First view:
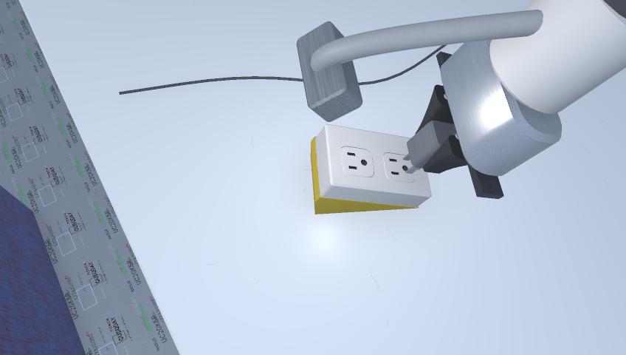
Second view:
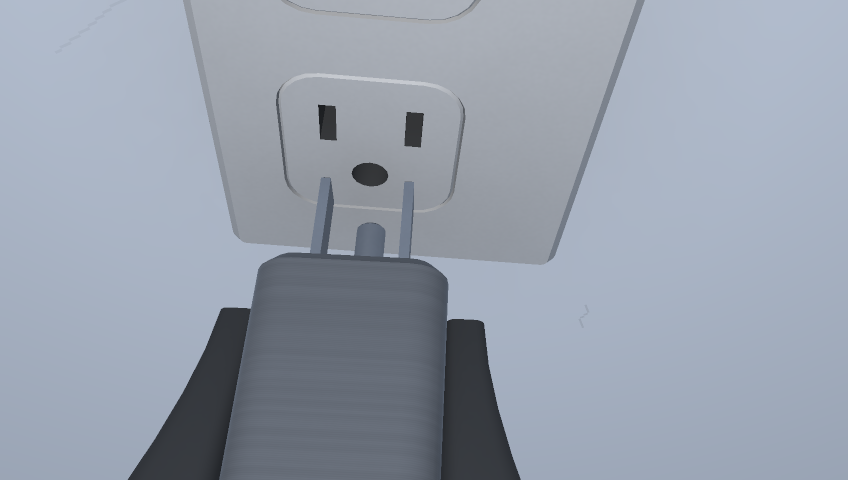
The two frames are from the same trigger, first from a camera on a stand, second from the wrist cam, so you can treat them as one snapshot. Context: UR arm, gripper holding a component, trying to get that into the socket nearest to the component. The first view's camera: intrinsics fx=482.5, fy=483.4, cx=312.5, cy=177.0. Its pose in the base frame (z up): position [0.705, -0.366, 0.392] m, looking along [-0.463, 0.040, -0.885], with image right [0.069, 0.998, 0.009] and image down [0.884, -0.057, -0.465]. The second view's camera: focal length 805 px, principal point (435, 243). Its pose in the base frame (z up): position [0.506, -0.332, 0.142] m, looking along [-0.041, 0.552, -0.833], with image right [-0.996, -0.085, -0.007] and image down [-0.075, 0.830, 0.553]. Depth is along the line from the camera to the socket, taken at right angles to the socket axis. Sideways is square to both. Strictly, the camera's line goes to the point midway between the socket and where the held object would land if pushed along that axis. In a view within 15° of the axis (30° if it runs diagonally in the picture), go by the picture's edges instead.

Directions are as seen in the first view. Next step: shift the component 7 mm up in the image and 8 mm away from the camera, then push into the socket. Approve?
No. That move goes the wrong way. Tilt the component's back end 2° up in the image and 2° toward the camera, pivoting on its tip. Twist it 3° clockwise, as seen from its back end. Move the component 7 mm up in the image and 8 mm toward the camera. Then guide it straight in.
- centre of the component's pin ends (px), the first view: (411, 166)
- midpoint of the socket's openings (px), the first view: (399, 167)
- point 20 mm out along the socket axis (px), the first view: (411, 155)
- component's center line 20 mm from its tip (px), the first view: (425, 155)
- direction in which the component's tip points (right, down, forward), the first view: [-0.42, 0.45, 0.79]
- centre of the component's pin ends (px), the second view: (370, 208)
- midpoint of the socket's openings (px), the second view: (370, 149)
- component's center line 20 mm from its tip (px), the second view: (358, 320)
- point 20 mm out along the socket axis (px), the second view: (358, 258)
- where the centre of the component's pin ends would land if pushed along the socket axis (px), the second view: (371, 193)
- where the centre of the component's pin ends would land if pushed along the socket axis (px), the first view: (409, 168)
